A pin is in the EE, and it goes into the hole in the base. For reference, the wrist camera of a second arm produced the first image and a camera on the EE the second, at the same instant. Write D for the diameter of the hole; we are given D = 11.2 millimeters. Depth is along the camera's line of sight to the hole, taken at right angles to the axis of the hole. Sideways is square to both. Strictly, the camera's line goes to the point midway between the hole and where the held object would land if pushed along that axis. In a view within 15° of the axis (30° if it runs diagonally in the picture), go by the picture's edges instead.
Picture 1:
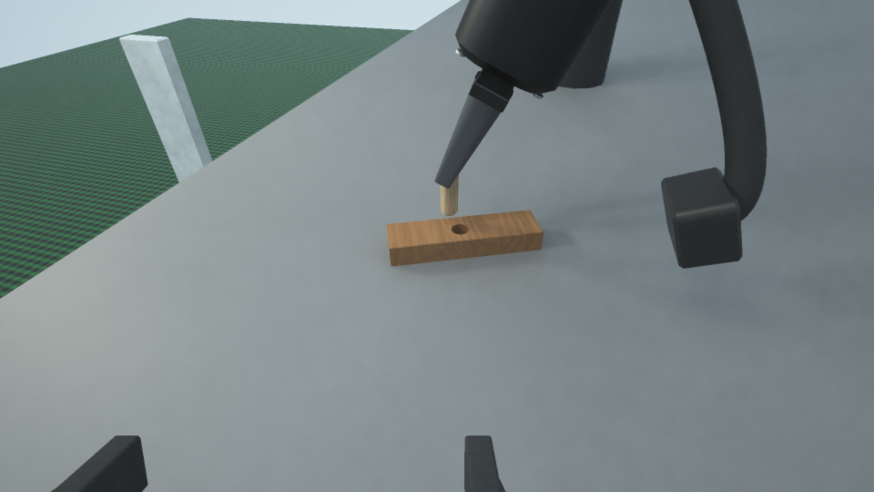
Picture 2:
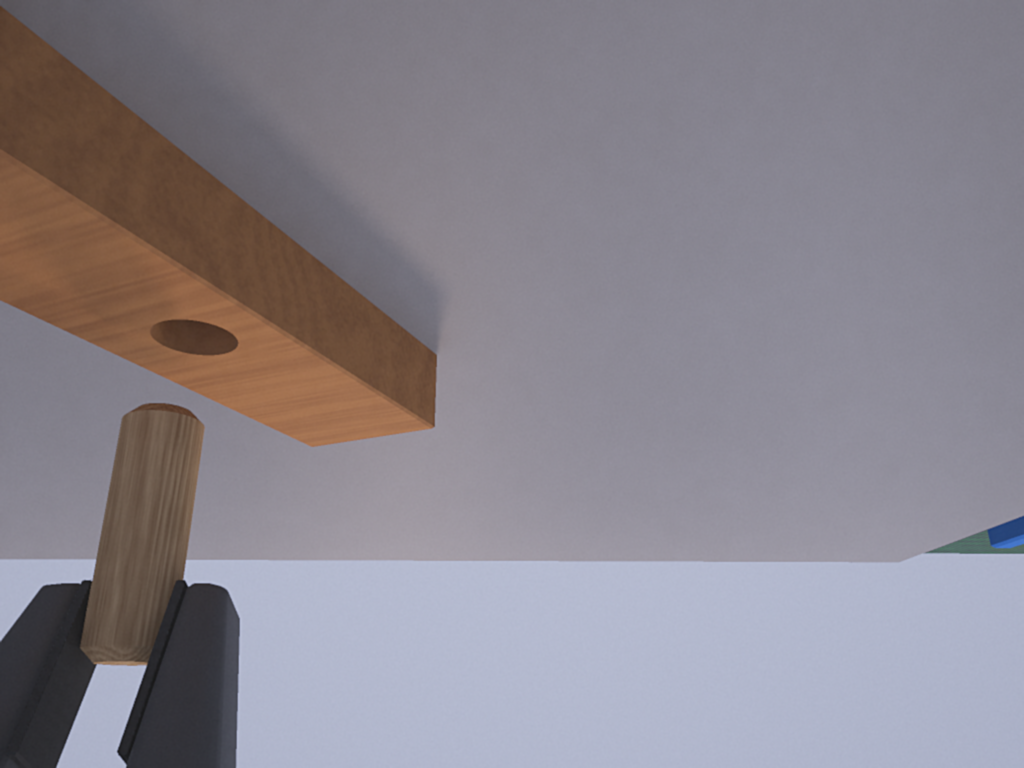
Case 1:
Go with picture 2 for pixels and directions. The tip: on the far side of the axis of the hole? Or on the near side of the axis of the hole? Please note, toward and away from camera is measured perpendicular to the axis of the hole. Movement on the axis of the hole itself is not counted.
Far side
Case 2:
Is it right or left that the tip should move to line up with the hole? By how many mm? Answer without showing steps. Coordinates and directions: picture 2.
Right, 2.1 mm
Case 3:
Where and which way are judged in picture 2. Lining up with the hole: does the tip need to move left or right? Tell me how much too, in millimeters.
Right, 2.1 mm
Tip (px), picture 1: [449, 212]
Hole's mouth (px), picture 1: [460, 229]
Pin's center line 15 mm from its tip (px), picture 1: [449, 192]
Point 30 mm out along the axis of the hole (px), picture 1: [461, 187]
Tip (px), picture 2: [165, 412]
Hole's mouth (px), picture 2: [194, 338]
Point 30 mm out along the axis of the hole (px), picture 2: [159, 564]
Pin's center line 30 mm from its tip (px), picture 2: [130, 635]
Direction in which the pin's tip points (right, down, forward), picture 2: [-0.01, -0.92, 0.39]
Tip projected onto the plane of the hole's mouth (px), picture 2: [173, 363]
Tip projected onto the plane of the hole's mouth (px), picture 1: [449, 222]
